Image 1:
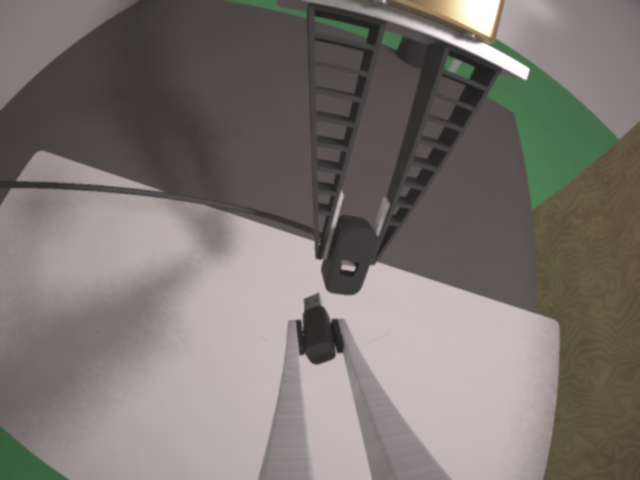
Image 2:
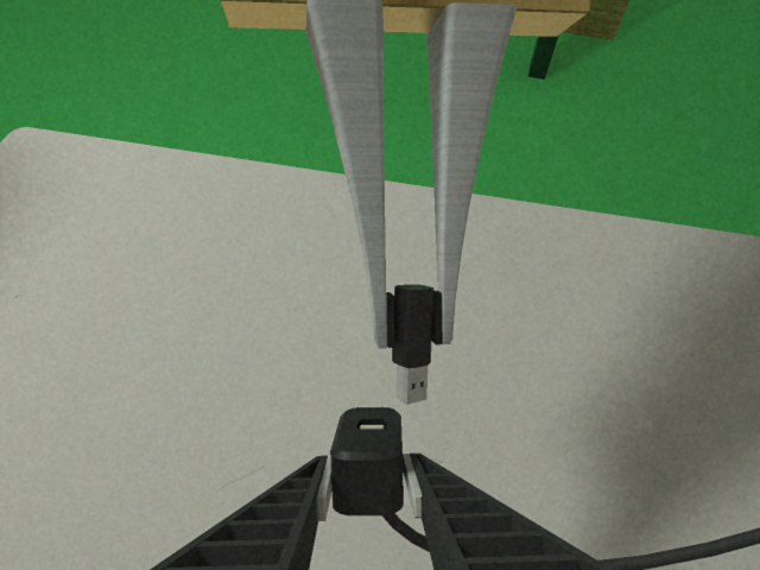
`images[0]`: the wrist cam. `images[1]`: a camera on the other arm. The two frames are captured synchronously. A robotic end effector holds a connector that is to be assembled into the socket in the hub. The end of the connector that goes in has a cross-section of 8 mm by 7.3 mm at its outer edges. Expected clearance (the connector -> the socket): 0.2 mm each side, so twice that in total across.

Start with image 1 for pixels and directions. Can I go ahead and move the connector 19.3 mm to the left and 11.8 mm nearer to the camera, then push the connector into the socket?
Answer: Not yet. That move goes the wrong way. Swing the connector's tail end 3° further from the camera, pivoting on its leading end. Twist it 37° clockwise, as seen from its tail end. Shift the connector 19.3 mm to the right and 11.8 mm nearer to the camera. Then push it straight in.
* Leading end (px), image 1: [314, 301]
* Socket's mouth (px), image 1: [348, 268]
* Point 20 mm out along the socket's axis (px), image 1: [358, 293]
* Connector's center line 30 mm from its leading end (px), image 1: [319, 342]
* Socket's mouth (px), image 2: [371, 423]
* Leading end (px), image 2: [409, 399]
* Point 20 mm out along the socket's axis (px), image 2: [369, 354]
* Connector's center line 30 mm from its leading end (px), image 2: [413, 307]
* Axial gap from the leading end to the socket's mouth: 0.5 mm
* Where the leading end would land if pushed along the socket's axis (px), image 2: [409, 400]
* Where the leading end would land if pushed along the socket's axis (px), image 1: [314, 300]
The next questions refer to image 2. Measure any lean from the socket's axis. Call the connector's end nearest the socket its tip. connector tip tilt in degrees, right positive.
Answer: -3
